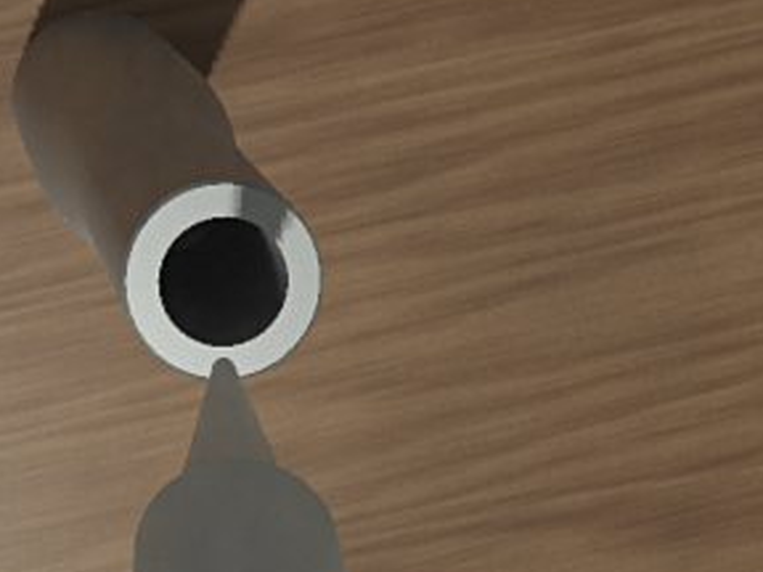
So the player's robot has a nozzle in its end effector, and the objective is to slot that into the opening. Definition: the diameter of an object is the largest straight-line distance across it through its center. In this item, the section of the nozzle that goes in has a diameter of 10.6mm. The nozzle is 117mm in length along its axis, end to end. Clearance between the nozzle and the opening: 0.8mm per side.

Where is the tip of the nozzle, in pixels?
x=223, y=368

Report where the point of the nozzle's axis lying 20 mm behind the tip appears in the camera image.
x=228, y=436

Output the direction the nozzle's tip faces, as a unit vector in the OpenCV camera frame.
[-0.07, -0.40, 0.92]

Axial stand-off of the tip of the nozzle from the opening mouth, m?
Unclear when looking along the axis: probably 0.0000 to 0.0200 m. A look from the side would help.

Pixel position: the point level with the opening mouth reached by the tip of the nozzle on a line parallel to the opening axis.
x=213, y=351

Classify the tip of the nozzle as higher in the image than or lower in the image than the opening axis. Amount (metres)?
0.0064 m lower

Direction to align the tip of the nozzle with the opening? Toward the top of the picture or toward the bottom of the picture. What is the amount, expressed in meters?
0.0064 m up

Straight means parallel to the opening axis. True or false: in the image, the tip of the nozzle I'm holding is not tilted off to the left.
True

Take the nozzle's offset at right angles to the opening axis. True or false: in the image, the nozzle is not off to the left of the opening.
False

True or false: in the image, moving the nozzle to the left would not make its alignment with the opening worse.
False

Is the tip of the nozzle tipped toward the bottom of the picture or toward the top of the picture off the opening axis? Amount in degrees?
3° up

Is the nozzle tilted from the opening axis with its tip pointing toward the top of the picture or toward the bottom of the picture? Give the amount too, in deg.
3° up
